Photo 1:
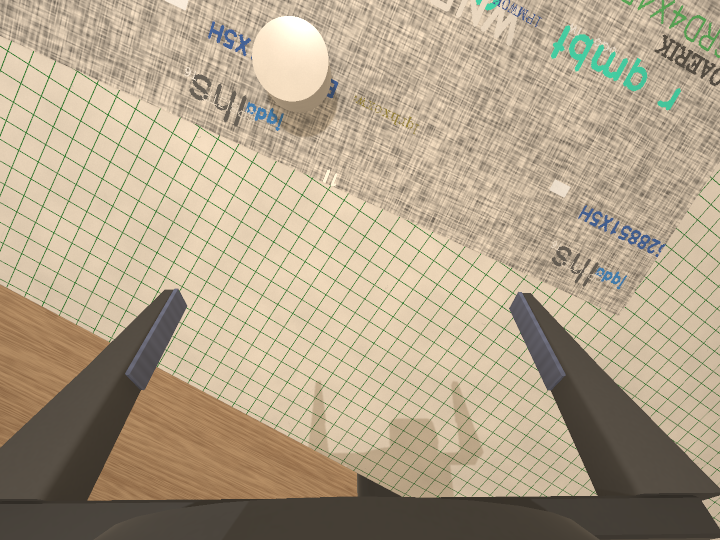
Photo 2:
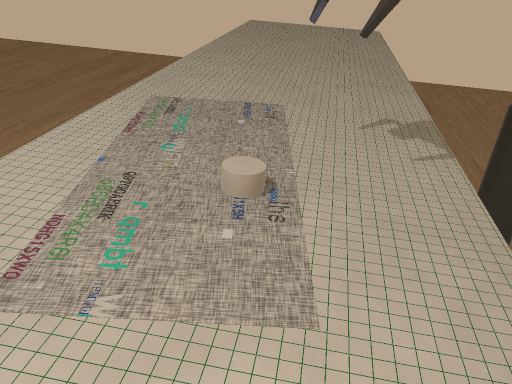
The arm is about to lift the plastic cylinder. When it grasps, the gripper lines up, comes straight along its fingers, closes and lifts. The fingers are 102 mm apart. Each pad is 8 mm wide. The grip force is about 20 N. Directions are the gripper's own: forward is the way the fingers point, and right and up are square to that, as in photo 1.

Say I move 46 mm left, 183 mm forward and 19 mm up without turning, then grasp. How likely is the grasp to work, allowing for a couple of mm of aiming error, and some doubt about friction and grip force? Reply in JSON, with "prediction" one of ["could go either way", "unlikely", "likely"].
{"prediction": "likely"}

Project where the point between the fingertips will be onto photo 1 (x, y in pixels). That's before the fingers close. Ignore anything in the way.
[286, 81]

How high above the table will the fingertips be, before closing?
13 mm
